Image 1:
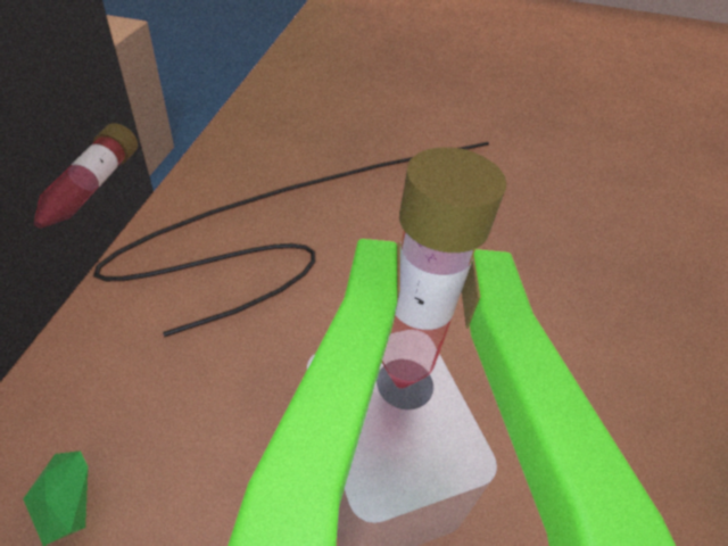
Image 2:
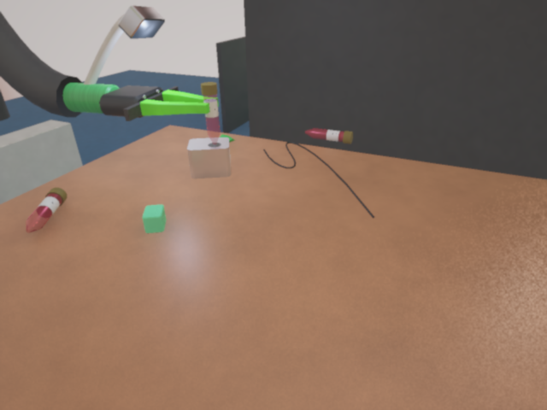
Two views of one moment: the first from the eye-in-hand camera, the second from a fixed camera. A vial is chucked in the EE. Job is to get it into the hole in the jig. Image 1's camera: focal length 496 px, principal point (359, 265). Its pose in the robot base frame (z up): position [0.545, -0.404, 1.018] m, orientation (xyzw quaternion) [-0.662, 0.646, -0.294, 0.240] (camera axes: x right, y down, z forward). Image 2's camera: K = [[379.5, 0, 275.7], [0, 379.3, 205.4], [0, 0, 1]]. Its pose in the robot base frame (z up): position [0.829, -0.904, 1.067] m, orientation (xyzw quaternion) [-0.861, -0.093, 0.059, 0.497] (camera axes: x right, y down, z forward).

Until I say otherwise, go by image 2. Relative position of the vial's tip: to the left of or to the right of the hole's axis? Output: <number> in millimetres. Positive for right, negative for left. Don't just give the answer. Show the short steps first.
Leading end at (215, 144), hole at (214, 144)
Gap along the axis ≈ 0.2 mm
Pushed straight in, it lands at (215, 144)
Its miss has a component of 0.5 px right
Scale that way ≈ 0.72 px/mm
Offset = 0.5 / 0.72 = 0.7 mm
So: 0.7
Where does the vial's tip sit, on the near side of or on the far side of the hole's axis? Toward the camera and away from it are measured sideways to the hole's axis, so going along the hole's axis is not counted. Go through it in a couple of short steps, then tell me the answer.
Image 2: leading end at (215, 144), hole at (214, 144)
Image 1: leading end at (400, 382), hole at (405, 383)
Let g be the gap along the axis, d the offset away from image 2's camera, and s the offset to the right in image 2
s ≈ 0.6 mm
In image 2 it looks 0.6 mm out along the axis: 0.94 g + 0.35 d = 0.6
In image 1 it looks -1.4 mm across the axis (right is positive): -0.77 d - 0.64 s = -1.4
Solving: g = 0.1 mm, d = 1.3 mm
So: far side
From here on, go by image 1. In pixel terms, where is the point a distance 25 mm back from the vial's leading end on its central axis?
(412, 338)
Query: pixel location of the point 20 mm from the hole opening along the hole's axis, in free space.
(414, 348)
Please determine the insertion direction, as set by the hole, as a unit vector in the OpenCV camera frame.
[-0.08, 0.70, 0.71]
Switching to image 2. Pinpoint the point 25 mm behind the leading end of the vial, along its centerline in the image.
(213, 127)
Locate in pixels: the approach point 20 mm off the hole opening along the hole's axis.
(213, 131)
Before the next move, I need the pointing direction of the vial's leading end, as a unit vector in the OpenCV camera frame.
[0.02, 0.87, 0.50]
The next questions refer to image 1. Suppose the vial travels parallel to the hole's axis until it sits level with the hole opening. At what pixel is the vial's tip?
(400, 383)
